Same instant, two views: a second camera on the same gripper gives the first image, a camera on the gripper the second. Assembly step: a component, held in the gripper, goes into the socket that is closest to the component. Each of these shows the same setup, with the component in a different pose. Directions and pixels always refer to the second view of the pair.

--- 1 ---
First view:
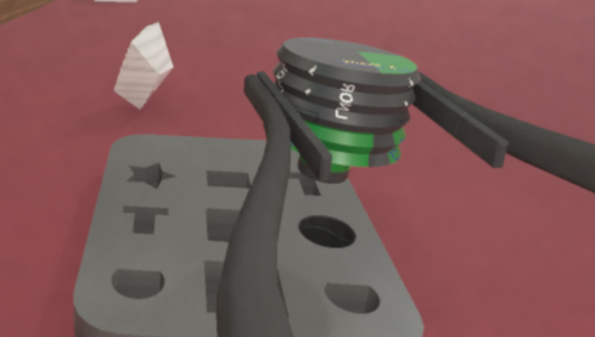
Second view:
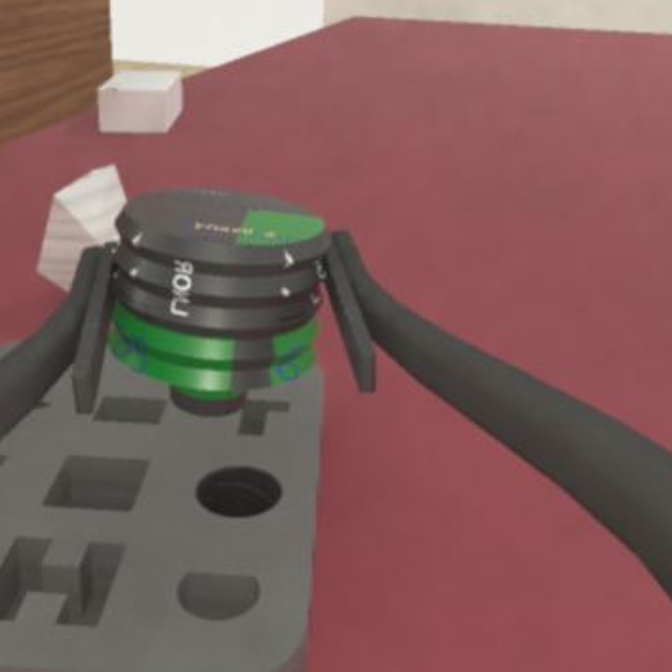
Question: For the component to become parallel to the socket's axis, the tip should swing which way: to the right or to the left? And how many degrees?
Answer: right, 5 degrees

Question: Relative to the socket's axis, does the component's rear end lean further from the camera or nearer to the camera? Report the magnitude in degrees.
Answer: further, 3 degrees

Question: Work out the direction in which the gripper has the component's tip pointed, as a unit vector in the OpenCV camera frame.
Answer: [-0.11, 0.95, 0.29]

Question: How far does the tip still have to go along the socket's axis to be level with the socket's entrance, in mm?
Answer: 19 mm

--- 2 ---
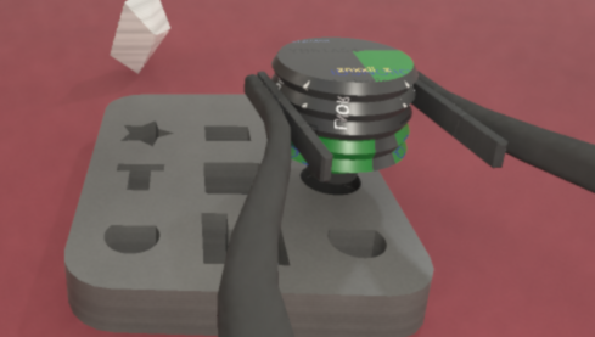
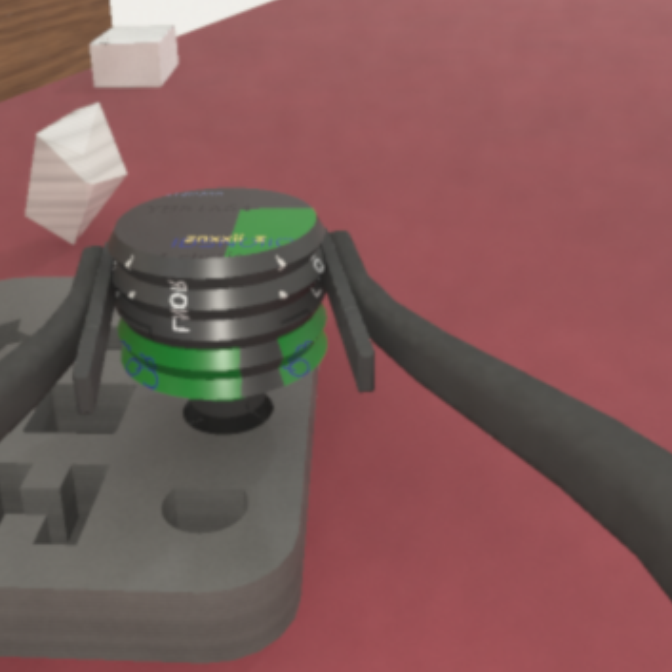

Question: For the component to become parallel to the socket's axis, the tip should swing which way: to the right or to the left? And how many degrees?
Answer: 0 degrees

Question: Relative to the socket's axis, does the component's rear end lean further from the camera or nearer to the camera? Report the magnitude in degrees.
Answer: 0 degrees

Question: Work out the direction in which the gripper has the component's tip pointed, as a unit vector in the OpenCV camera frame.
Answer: [0.04, 0.93, 0.37]

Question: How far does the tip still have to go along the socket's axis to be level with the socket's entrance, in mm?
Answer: 2 mm

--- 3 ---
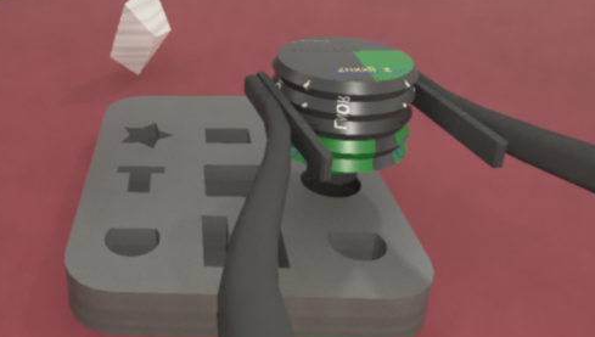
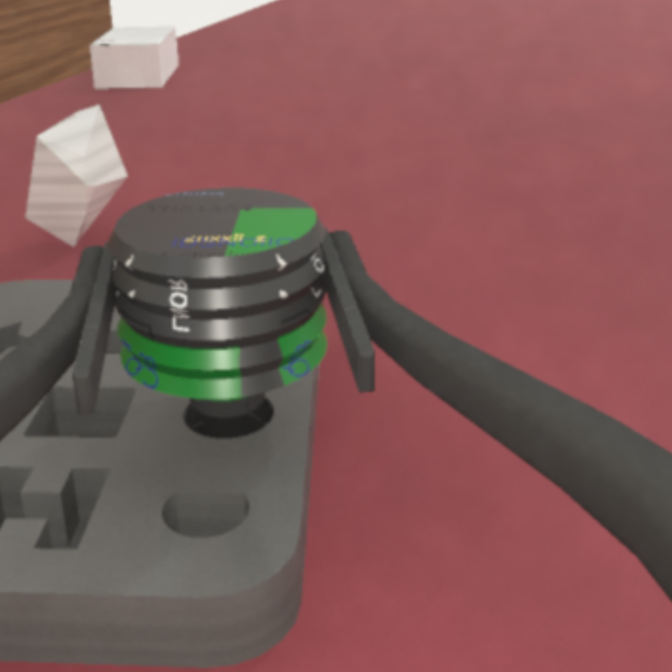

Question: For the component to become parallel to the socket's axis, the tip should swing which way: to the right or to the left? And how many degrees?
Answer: 0 degrees

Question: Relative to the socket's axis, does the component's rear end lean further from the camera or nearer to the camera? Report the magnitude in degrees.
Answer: 0 degrees

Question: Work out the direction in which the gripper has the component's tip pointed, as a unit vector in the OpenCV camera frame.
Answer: [0.03, 0.93, 0.37]

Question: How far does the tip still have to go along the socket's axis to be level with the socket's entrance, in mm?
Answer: 3 mm

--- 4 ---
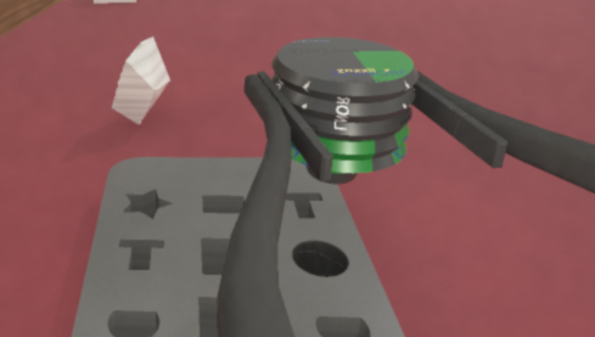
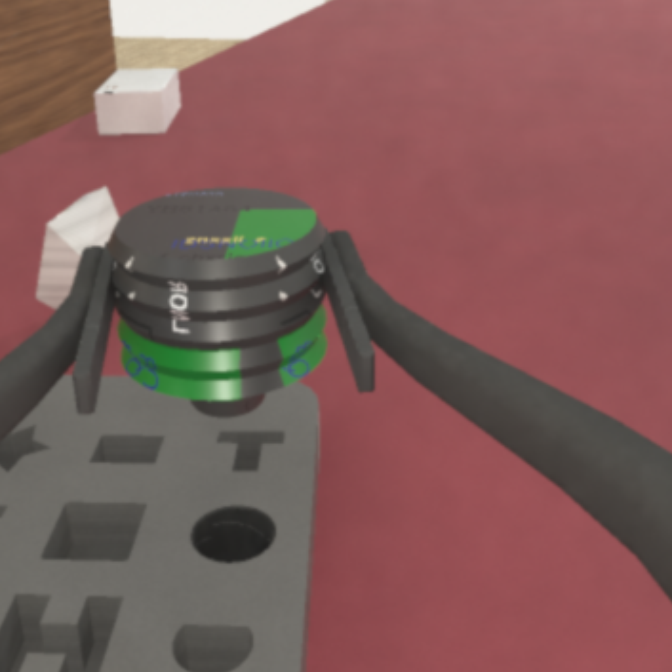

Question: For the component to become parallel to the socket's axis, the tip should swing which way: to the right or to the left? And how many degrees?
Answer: 0 degrees

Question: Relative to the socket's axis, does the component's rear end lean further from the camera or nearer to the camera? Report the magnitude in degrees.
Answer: 0 degrees

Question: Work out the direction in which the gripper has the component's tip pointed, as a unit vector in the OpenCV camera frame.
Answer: [0.03, 0.93, 0.38]

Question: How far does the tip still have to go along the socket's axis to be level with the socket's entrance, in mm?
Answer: 26 mm

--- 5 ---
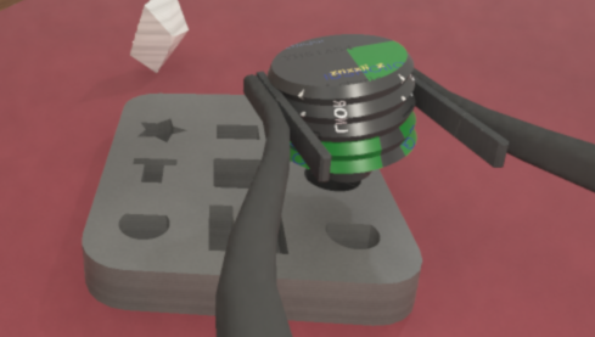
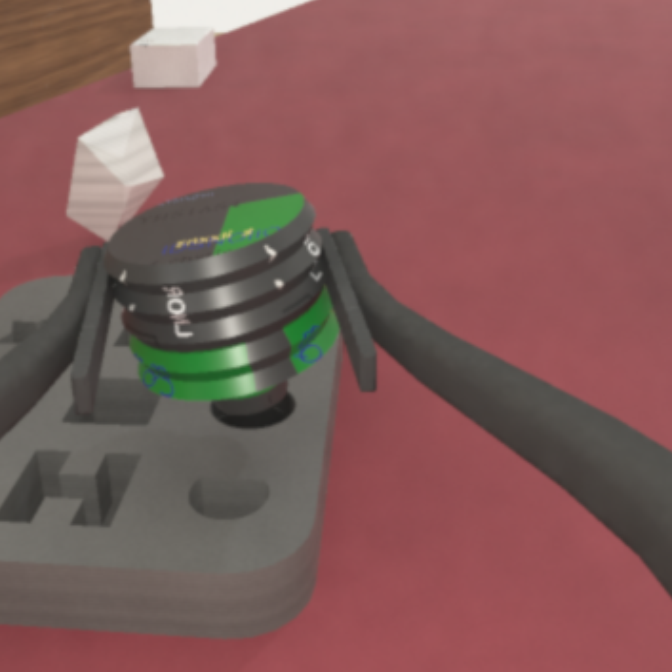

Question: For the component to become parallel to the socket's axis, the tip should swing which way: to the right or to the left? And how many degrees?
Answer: left, 10 degrees

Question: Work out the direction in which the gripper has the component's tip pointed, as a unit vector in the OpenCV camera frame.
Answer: [0.21, 0.91, 0.37]

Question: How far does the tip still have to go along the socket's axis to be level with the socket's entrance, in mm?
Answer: 7 mm
